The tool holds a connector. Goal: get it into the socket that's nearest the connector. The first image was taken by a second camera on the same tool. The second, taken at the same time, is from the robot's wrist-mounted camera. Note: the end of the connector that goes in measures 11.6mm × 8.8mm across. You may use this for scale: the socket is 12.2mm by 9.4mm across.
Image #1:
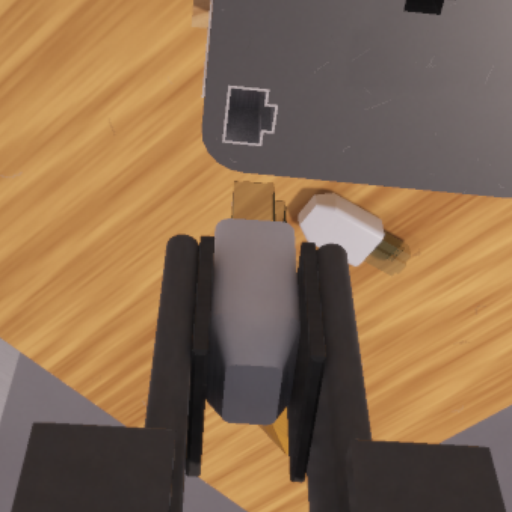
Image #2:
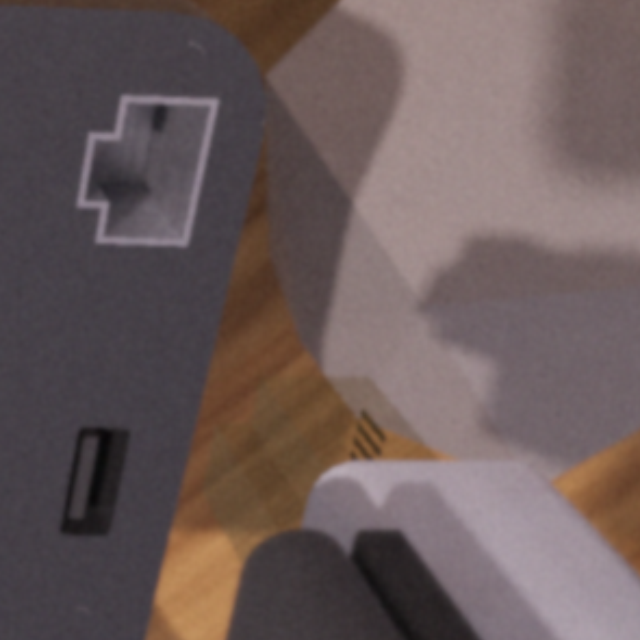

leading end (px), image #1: (251, 210)
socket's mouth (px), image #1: (245, 116)
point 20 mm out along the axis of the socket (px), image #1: (244, 168)
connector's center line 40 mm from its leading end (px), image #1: (251, 379)
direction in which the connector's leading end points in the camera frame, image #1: [0.01, -0.61, 0.79]
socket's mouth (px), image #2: (155, 172)
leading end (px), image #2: (294, 455)
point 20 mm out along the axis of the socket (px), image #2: (223, 261)
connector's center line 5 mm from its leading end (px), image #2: (322, 498)
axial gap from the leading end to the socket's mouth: 40.6 mm
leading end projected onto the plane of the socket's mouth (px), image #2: (137, 222)
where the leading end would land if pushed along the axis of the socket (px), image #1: (251, 96)
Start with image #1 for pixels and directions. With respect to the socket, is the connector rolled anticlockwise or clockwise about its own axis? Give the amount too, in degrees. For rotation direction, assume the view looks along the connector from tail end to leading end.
anticlockwise, 2 deg
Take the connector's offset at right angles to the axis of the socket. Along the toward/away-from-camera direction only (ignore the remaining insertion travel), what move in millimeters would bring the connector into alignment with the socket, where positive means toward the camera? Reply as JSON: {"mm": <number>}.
{"mm": -4.6}
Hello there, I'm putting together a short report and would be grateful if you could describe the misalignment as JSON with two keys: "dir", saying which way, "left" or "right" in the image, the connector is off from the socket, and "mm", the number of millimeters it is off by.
{"dir": "right", "mm": 1.2}
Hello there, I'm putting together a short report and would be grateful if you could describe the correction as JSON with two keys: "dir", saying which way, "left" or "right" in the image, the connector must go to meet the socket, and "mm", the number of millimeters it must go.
{"dir": "left", "mm": 1.2}
